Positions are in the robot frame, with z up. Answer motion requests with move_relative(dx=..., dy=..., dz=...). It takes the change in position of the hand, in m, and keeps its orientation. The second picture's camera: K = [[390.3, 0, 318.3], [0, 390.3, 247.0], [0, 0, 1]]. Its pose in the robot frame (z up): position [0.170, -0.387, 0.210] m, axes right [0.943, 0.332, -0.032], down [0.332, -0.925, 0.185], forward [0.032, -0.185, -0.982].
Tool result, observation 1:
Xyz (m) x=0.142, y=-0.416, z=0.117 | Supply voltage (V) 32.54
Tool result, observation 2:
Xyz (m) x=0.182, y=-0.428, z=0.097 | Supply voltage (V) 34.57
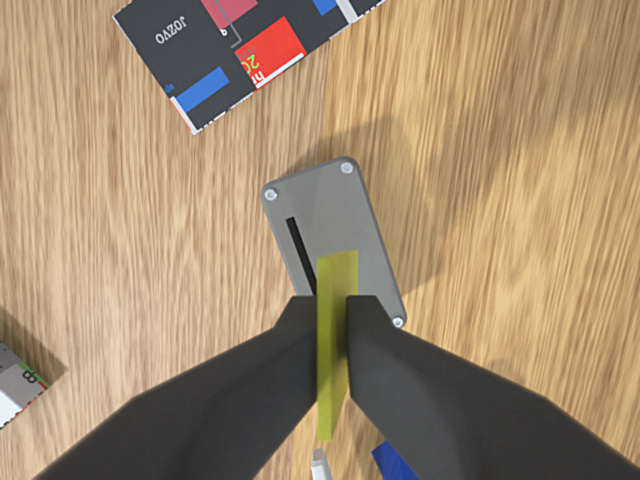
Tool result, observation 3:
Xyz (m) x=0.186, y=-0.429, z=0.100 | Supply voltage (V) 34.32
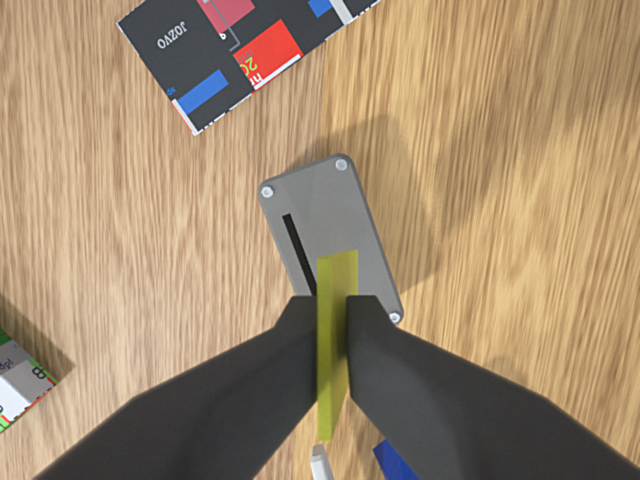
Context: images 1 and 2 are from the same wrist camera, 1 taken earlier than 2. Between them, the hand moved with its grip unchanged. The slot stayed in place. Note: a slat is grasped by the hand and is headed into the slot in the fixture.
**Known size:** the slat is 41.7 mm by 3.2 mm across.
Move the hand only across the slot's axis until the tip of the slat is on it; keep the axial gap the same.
move_relative(dx=-0.025, dy=0.004, dz=0.000)
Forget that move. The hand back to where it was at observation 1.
move_relative(dx=-0.044, dy=0.013, dz=0.017)
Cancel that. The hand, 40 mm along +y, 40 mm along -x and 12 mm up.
move_relative(dx=-0.040, dy=0.040, dz=0.012)
